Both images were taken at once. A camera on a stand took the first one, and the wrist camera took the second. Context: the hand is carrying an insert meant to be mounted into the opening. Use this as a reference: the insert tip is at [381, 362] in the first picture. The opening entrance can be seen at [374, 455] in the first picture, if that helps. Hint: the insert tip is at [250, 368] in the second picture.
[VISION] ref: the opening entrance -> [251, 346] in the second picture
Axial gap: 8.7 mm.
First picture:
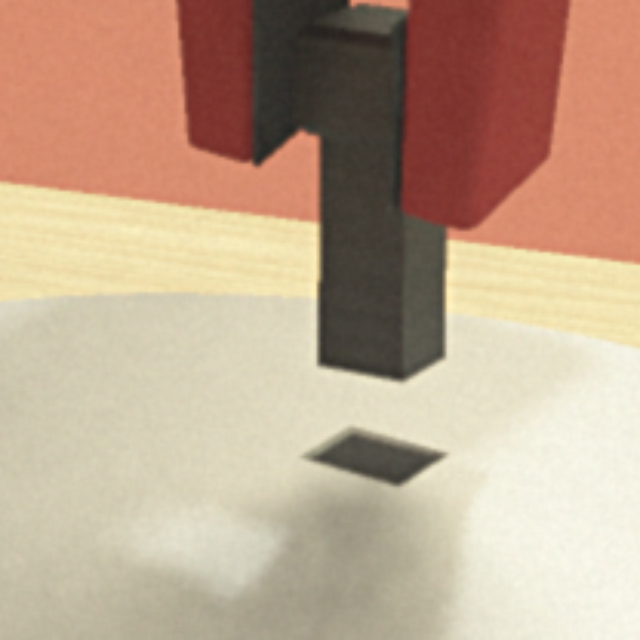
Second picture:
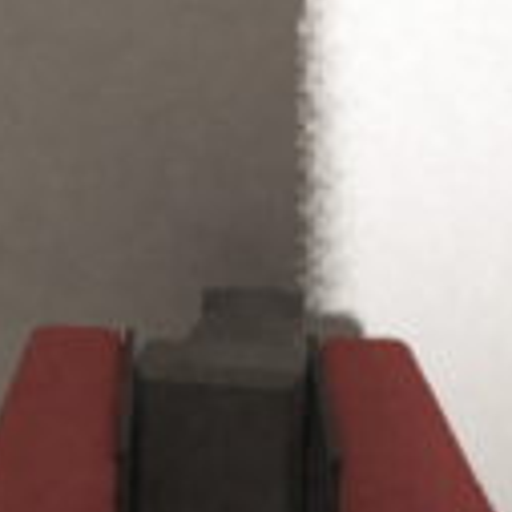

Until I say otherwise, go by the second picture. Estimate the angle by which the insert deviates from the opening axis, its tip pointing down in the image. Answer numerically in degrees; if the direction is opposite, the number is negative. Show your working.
Tip at [250, 368]
30 mm back along its center line: [215, 458]
If it were straight, that would be at [249, 466]
The difference has a component of 7.3 px up in the image
At about 15.8 px/mm, that's 7.3 / 15.8 = 0.5 mm
Its back end leans asin(0.5 / 30) = 1° that way, so its tip points down in the image
So: 1
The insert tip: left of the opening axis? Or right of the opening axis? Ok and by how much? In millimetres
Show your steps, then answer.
Tip at [250, 368], opening at [251, 346]
Gap along the axis ≈ 8.7 mm
Pushed straight in, it lands at [251, 346]
Its miss has a component of 0.2 px right
Scale that way ≈ 11.13 px/mm
Offset = 0.2 / 11.13 = 0.0 mm
So: 0.0 mm
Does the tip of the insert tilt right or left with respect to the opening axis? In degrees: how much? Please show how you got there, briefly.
Tip at [250, 368]
30 mm back along its center line: [215, 458]
If it were straight, that would be at [249, 466]
The difference has a component of 34.4 px left
At about 14.75 px/mm, that's 34.4 / 14.75 = 2.3 mm
Its back end leans asin(2.3 / 30) = 4° that way, so its tip points right
So: Right, 4 deg
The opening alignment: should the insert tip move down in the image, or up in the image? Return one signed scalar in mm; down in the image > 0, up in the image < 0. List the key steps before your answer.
Tip at [250, 368], opening at [251, 346]
Gap along the axis ≈ 8.7 mm
Pushed straight in, it lands at [251, 346]
Its miss has a component of 0.1 px down in the image
Scale that way ≈ 11.77 px/mm
Offset = 0.1 / 11.77 = 0.0 mm
So: 0.0
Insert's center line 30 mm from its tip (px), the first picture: [384, 31]
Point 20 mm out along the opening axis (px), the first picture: [390, 241]
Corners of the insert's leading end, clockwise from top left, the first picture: [317, 366], [361, 342], [446, 358], [402, 383]
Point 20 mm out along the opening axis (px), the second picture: [250, 399]
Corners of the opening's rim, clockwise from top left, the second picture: [201, 290], [303, 295], [301, 403], [198, 397]
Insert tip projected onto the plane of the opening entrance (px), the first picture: [374, 455]
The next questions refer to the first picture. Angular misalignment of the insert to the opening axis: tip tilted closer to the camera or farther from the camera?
Closer
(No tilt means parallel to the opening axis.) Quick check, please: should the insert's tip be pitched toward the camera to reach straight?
No
